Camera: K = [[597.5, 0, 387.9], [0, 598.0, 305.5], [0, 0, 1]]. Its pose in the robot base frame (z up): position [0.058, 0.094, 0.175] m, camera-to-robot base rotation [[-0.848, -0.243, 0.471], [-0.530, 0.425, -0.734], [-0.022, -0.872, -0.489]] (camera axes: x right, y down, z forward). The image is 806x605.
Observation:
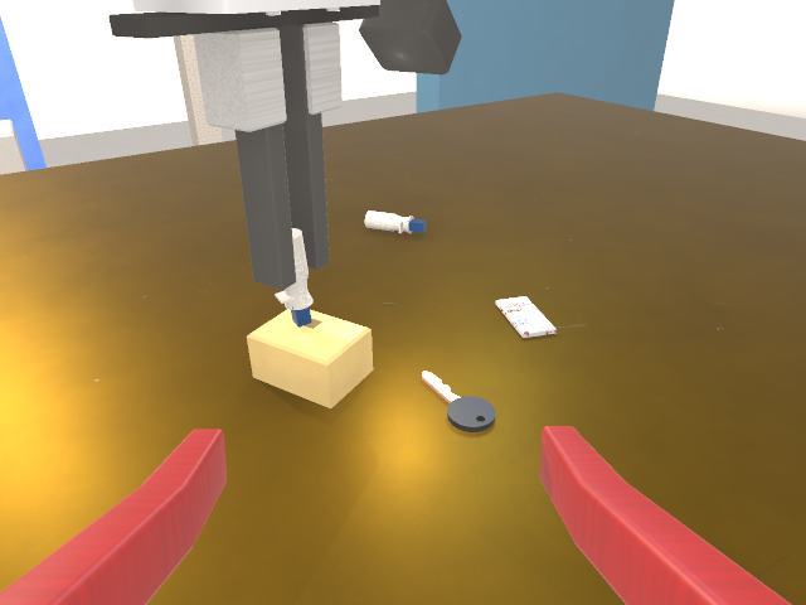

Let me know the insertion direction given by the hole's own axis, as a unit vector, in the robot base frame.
[0.00, 0.00, -1.00]
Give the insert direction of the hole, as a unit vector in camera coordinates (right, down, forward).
[0.02, 0.87, 0.49]
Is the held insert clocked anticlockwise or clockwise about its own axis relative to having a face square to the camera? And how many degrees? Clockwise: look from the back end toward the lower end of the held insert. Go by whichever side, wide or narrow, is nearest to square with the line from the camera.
Hard to tell from this view: probably between 8 deg clockwise and 32 deg anticlockwise. A closer look or another angle would help.
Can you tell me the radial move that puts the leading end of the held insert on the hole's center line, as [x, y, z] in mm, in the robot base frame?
[-2.6, -3.6, 0.0]
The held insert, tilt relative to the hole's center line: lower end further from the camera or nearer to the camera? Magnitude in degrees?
Further, 2 deg
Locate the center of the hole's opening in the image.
(311, 323)
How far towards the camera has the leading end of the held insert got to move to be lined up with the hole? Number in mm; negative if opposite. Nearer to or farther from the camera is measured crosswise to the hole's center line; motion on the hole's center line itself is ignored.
-0.9
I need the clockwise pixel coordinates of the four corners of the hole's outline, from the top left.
(300, 324), (310, 317), (322, 321), (312, 328)
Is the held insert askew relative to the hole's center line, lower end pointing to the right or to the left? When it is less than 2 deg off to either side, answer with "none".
Right
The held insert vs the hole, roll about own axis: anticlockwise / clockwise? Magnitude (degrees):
Unclear from this view: probably between 63 deg clockwise and 23 deg clockwise. I'd look again from closer, or from another side.
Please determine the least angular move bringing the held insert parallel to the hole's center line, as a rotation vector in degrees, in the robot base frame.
[4, -2, 0]
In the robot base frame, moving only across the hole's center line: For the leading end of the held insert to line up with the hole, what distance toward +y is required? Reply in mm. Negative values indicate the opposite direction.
-3.6
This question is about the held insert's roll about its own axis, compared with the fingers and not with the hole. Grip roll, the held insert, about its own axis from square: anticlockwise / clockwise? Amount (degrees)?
Hard to tell from this view: probably between 49 deg clockwise and 9 deg clockwise. A closer look or another angle would help.
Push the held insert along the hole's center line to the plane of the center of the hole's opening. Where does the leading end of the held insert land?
(302, 324)
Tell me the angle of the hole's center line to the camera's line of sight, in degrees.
60 deg
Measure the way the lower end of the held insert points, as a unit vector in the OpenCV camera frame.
[0.08, 0.85, 0.52]
